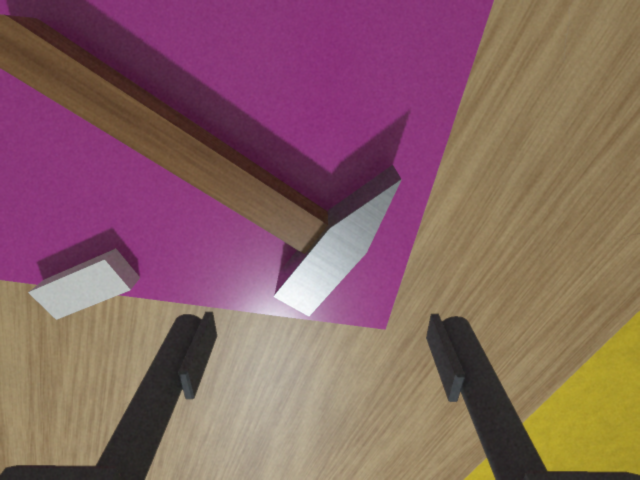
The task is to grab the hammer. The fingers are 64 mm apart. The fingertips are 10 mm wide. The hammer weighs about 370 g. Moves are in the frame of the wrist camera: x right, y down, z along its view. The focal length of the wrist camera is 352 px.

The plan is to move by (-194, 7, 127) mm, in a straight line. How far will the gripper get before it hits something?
About 197 mm
